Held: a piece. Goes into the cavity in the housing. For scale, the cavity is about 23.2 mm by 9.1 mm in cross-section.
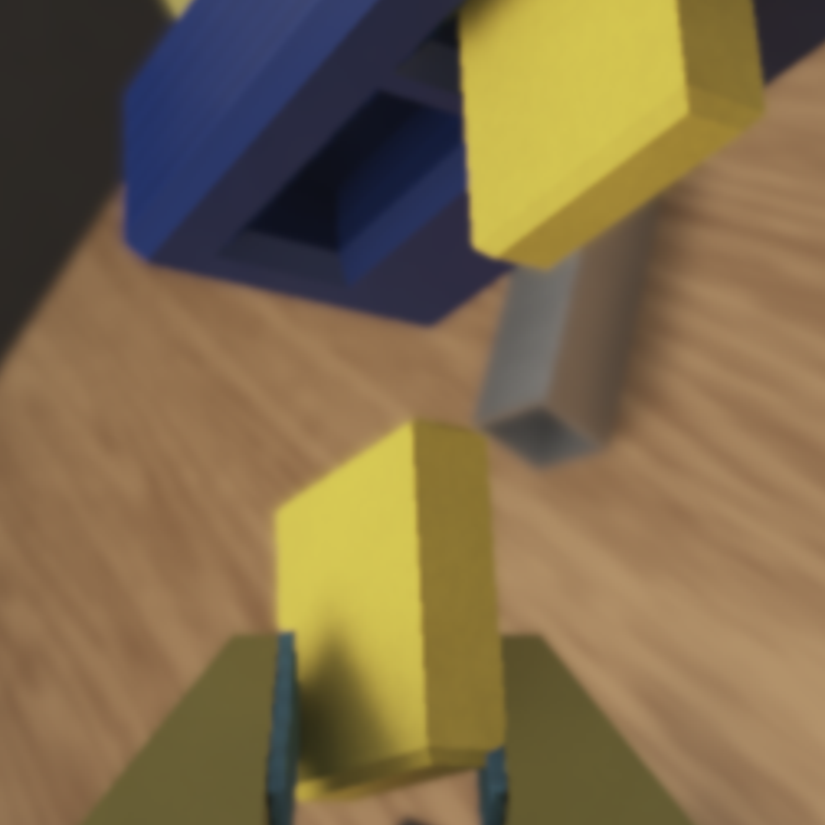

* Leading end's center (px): (374, 464)
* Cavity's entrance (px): (360, 200)
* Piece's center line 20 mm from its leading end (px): (385, 735)
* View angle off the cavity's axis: 60 deg
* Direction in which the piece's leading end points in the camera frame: [-0.04, -0.96, 0.28]
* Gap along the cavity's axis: 23.5 mm
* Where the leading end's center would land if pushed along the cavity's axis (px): (363, 180)
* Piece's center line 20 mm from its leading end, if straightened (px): (385, 735)
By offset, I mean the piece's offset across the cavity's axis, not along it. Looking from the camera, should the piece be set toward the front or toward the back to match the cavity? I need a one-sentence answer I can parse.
It should be set toward the back.
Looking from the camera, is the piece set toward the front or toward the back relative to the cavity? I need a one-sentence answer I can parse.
It is set toward the front.
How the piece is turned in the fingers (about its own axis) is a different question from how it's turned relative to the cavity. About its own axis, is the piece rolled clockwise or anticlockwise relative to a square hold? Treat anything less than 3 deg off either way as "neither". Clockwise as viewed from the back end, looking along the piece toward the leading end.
Clockwise
